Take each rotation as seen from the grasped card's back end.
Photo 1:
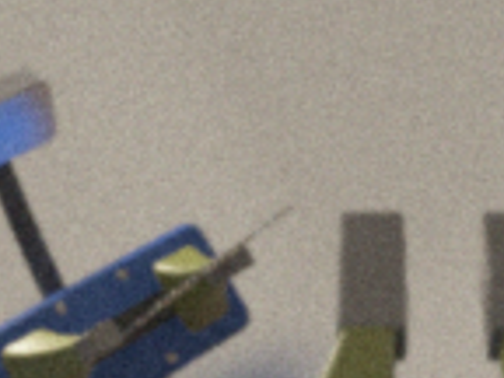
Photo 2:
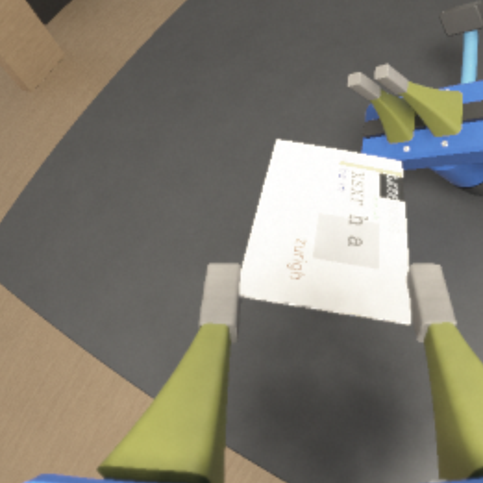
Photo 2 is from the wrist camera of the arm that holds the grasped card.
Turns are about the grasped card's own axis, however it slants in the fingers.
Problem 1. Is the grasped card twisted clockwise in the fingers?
yes
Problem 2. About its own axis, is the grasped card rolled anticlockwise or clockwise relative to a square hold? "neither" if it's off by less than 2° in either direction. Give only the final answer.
clockwise
